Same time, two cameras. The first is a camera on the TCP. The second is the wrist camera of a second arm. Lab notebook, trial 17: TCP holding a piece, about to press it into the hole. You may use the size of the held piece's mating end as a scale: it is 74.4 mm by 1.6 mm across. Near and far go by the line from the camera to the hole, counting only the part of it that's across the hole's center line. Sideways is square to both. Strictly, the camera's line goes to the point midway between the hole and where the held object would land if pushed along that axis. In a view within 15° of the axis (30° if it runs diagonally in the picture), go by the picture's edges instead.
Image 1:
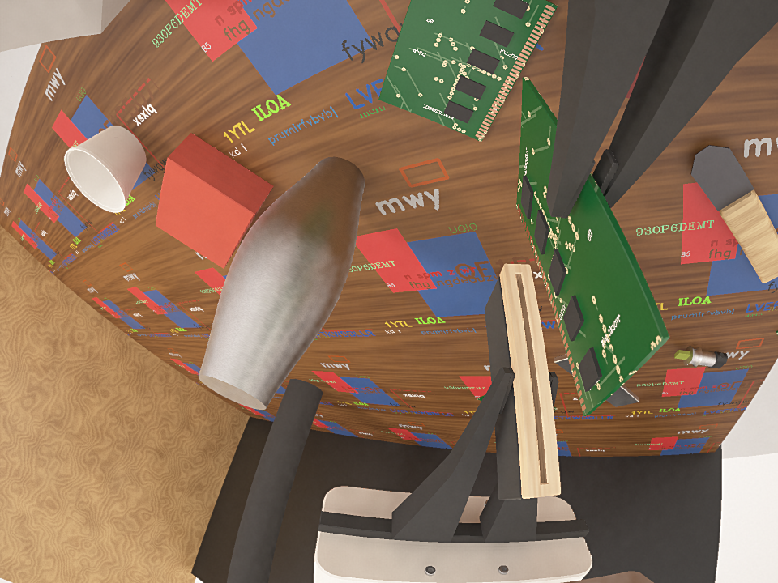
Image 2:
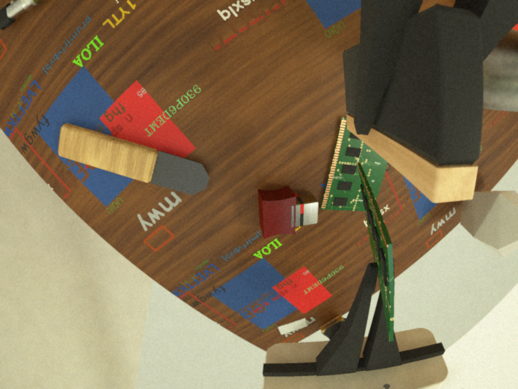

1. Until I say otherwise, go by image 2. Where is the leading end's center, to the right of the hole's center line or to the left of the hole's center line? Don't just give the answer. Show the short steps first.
Leading end at (370, 190), hole at (387, 149)
Gap along the axis ≈ 21.2 mm
Pushed straight in, it lands at (371, 139)
Its miss has a component of 16.1 px to the left
Scale that way ≈ 2.71 px/mm
Offset = 16.1 / 2.71 = 5.9 mm
=> left

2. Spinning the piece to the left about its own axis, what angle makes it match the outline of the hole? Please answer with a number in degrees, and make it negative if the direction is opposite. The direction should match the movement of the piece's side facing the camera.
-7

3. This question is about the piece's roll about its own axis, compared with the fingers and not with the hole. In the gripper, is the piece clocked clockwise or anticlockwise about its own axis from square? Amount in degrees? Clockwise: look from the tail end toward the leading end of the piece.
7° anticlockwise

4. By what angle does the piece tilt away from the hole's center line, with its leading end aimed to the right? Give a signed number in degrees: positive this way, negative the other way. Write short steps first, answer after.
Leading end at (370, 190)
50 mm back along its center line: (380, 278)
If it were straight, that would be at (361, 283)
The difference has a component of 17.8 px to the right
At about 1.93 px/mm, that's 17.8 / 1.93 = 9.2 mm
Its tail end leans asin(9.2 / 50) = 11° that way, so its leading end points to the left
=> -11

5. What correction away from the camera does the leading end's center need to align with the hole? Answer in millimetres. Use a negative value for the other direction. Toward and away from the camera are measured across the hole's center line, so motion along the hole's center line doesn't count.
-14.3

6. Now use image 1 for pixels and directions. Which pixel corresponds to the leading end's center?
(551, 297)

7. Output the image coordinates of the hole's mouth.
(533, 369)

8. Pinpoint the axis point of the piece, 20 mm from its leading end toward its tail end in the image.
(562, 260)

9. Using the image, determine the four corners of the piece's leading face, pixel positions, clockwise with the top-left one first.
(517, 210), (521, 209), (587, 409), (582, 411)

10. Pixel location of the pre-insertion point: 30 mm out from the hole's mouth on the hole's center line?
(568, 332)

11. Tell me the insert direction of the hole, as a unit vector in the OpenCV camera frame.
[-0.02, 0.51, 0.86]

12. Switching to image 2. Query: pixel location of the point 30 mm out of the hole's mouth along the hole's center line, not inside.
(382, 227)

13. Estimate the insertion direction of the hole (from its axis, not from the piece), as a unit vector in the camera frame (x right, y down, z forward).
[-0.11, -0.92, -0.37]

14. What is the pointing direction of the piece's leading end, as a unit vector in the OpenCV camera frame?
[-0.30, -0.89, -0.35]

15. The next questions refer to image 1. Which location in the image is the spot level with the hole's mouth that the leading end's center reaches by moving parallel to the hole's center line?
(530, 327)
